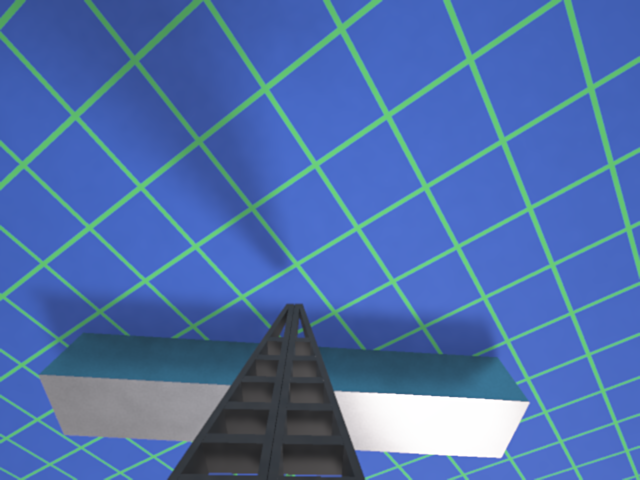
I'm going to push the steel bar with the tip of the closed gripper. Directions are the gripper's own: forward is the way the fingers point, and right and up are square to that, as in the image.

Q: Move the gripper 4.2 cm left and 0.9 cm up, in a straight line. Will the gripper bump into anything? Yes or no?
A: No
